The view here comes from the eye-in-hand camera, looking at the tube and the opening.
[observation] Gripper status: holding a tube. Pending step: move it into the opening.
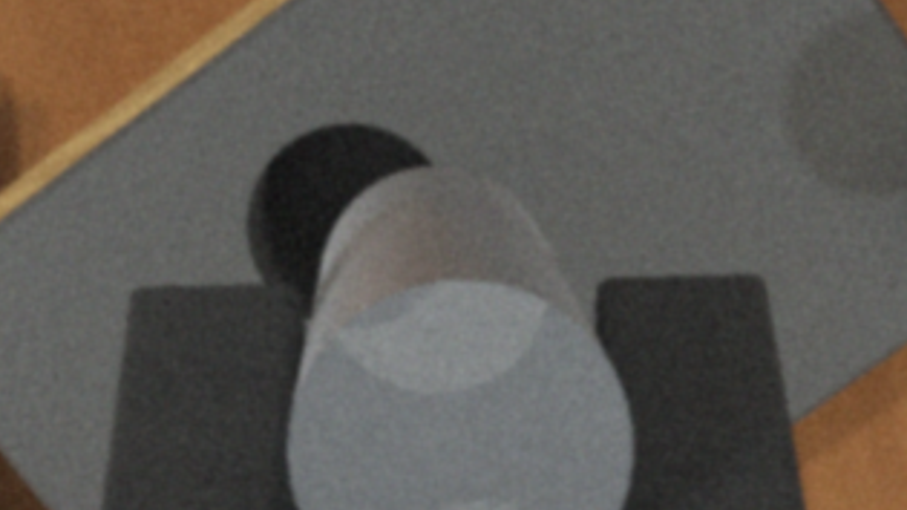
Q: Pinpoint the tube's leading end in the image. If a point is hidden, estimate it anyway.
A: (436, 279)
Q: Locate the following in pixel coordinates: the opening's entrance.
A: (350, 227)
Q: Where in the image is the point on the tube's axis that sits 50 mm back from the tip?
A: (455, 410)
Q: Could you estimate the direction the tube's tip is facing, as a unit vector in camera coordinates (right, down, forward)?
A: [-0.05, -0.19, 0.98]
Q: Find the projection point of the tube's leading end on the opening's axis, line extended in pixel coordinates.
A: (329, 318)
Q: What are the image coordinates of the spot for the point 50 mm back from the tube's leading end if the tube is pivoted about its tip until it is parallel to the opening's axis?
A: (439, 436)
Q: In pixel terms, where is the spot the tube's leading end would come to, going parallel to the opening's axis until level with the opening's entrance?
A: (434, 195)
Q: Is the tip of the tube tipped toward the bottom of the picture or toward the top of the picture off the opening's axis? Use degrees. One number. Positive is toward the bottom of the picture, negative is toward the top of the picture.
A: 2
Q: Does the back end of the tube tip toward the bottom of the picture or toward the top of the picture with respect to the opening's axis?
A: up
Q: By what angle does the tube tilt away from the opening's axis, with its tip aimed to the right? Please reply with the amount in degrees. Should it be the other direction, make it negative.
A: -1
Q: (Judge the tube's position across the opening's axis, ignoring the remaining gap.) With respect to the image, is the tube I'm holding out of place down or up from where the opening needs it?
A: up
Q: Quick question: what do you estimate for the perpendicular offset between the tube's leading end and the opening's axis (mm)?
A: 9 mm
